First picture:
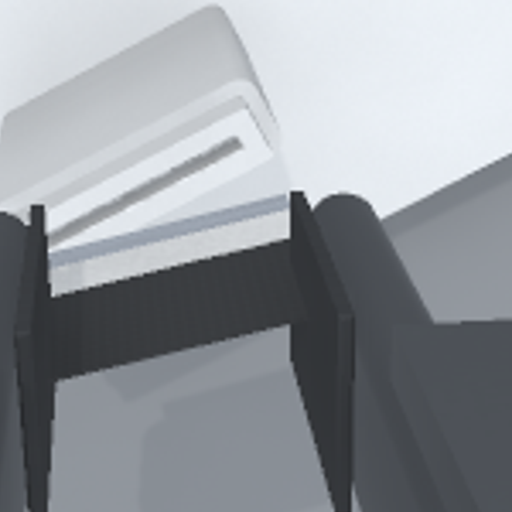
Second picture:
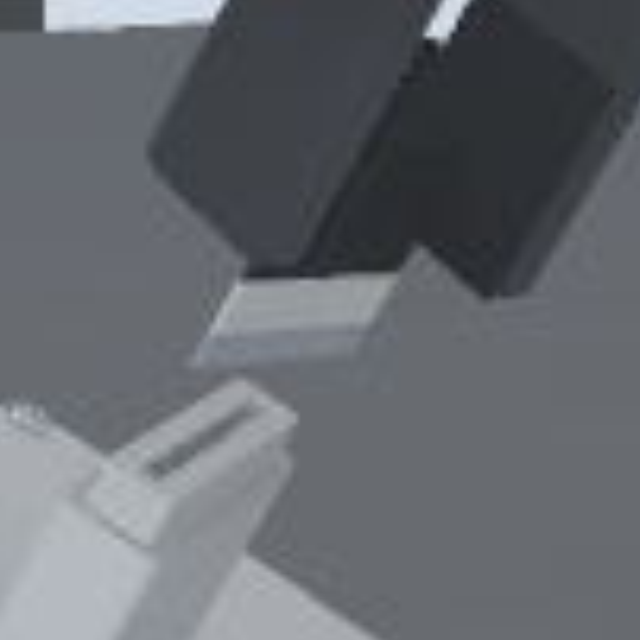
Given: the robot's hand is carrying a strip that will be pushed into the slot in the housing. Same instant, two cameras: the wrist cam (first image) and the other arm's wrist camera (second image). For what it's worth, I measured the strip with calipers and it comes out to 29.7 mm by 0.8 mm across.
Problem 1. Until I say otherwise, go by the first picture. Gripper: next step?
Roll the strip 14° counterclockwise, as seen from its tail end. Shift the strip 3.7 mm left. Then slide it straight in.
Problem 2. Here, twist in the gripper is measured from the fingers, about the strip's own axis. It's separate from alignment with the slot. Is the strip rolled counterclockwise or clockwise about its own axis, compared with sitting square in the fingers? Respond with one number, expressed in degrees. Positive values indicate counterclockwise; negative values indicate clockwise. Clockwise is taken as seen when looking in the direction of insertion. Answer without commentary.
12
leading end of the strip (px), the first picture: [164, 226]
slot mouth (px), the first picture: [131, 199]
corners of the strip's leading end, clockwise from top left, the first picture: [46, 253], [281, 194], [283, 200], [47, 258]
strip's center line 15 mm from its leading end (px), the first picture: [173, 293]
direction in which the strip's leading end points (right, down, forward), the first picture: [-0.04, -0.31, 0.95]
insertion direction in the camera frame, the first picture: [-0.03, -0.30, 0.95]
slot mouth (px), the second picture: [209, 436]
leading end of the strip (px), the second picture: [273, 359]
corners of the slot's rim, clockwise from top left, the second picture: [143, 468], [253, 398], [268, 408], [159, 479]
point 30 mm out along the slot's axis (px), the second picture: [354, 182]
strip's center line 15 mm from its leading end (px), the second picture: [348, 234]
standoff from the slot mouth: 9.2 mm
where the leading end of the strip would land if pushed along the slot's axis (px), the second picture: [230, 434]
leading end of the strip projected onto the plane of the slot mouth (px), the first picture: [159, 193]
